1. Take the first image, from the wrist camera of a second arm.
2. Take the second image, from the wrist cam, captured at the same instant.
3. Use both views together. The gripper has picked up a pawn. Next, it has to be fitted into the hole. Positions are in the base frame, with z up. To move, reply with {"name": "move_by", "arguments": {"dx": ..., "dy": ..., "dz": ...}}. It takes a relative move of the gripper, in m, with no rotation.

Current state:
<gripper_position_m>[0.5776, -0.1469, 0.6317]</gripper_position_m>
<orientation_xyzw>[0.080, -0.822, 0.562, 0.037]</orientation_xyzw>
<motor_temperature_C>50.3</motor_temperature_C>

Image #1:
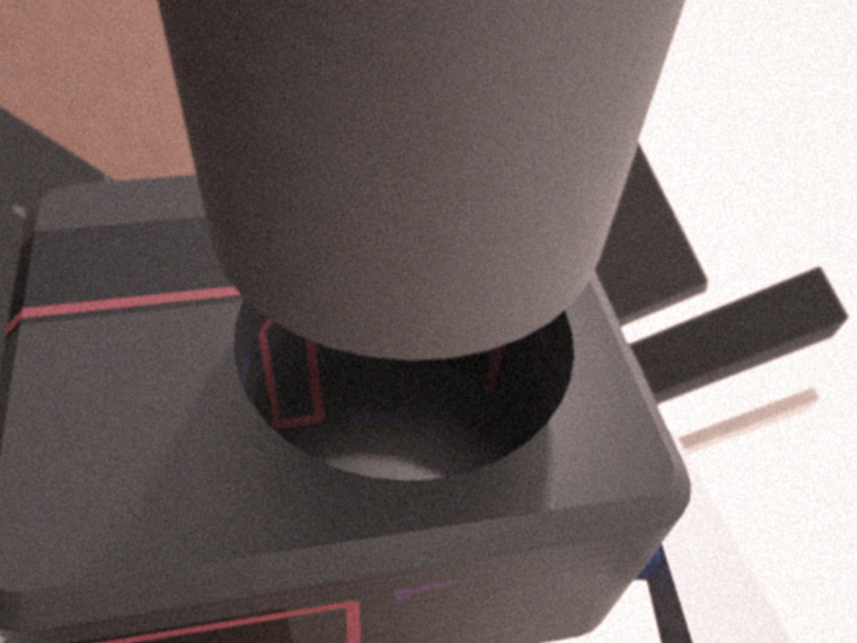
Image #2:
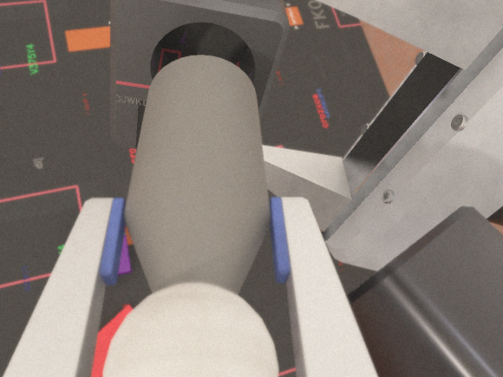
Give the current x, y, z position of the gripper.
[0.5776, -0.1469, 0.6317]
